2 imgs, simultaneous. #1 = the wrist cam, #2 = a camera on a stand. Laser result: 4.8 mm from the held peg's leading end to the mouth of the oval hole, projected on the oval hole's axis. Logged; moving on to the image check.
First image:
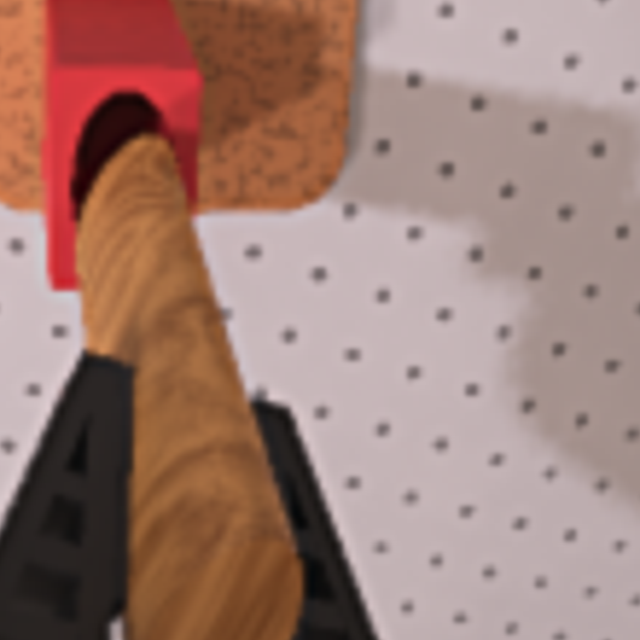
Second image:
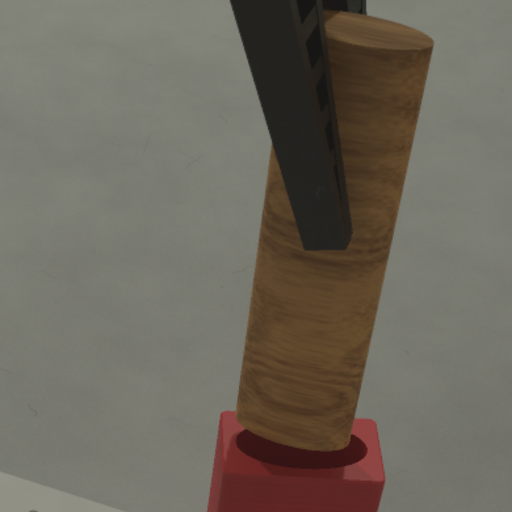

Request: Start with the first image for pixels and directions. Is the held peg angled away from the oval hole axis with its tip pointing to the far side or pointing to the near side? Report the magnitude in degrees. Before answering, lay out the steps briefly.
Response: If it were straight, the held peg would be seen about 24° from end-on
It's seen about 25° from end-on
Its back end leans 25 - 24 = 1° to the far side, so its tip points to the near side
=> 1° to the near side
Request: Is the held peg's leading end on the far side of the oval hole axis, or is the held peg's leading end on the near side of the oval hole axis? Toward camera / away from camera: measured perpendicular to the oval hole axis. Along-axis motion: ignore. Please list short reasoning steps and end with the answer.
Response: The first image: tip at [125, 215], oval hole at [124, 184]
The second image: tip at [291, 428], oval hole at [301, 445]
Let g be the gap along the axis, d the offset away from the first image's camera, and s the offset to the right in the first image
s ≈ -0.7 mm
In the first image it looks 4.4 mm out along the axis: 0.39 g + 0.92 d = 4.4
In the second image it looks 3.3 mm out along the axis: 0.76 g - 0.26 d - 0.6 s = 3.3
Solving: g = 4.7 mm, d = 2.8 mm
=> Far side
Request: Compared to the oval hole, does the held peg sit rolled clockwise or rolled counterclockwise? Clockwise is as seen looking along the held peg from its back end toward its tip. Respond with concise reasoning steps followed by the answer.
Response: Across its tip, its midline runs from [86, 202] to [163, 227]
Matched to the oval hole, that would run from [83, 215] to [166, 215]
So it's rolled about 19° clockwise
=> Clockwise
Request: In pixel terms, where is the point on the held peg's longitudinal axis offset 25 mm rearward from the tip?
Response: [140, 293]
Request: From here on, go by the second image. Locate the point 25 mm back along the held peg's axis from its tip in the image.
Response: [307, 339]
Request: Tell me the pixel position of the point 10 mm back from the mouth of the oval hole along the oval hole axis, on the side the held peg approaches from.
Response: [308, 411]
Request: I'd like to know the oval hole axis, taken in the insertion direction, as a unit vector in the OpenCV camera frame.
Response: [-0.06, 0.72, 0.69]
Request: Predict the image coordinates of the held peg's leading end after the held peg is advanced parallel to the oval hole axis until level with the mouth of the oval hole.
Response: [288, 444]
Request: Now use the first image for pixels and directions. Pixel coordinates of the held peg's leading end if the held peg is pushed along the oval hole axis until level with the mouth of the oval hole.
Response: [122, 202]
